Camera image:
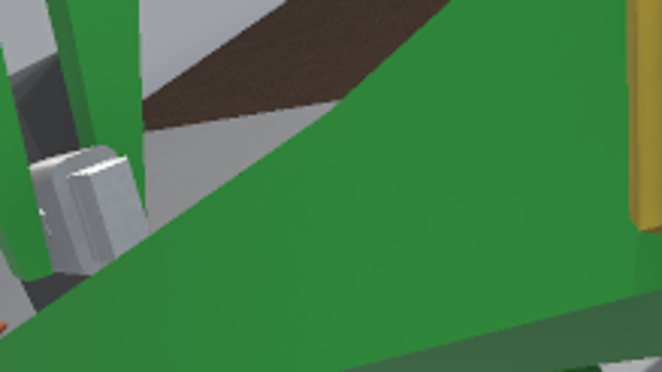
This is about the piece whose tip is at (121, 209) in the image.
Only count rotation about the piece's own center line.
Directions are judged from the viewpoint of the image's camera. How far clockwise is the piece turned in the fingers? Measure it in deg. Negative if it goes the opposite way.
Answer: -5

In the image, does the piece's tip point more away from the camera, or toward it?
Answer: toward

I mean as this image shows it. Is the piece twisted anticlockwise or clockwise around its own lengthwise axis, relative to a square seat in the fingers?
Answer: anticlockwise

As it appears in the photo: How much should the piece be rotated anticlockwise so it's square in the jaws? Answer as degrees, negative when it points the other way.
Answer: -5
